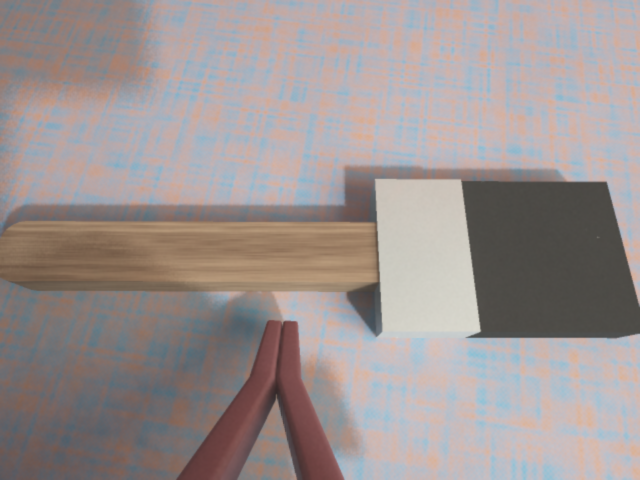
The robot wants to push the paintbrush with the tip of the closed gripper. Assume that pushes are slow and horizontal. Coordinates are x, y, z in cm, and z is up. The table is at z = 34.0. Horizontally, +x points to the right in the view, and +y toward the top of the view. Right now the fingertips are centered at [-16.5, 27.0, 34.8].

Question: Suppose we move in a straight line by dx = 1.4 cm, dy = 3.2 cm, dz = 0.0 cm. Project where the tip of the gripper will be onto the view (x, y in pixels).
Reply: [332, 224]

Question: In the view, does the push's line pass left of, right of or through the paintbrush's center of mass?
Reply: Left of it

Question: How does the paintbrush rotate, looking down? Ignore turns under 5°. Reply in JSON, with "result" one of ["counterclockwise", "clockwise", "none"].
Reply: {"result": "clockwise"}
